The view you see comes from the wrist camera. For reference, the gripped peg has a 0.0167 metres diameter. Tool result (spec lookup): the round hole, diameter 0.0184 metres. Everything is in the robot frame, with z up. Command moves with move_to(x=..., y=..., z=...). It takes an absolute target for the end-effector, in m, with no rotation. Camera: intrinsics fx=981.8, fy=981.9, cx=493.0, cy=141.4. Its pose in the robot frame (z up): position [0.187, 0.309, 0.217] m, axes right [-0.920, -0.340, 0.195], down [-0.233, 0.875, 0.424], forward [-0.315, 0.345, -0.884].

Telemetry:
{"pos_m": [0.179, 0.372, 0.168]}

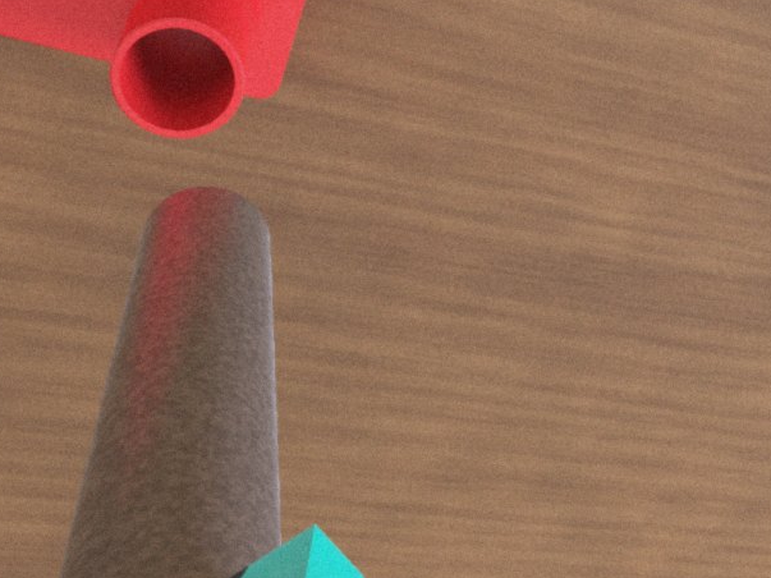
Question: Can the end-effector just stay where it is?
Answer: move_to(x=0.179, y=0.372, z=0.168)
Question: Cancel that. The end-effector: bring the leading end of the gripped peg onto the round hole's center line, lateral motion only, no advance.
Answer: move_to(x=0.188, y=0.366, z=0.168)
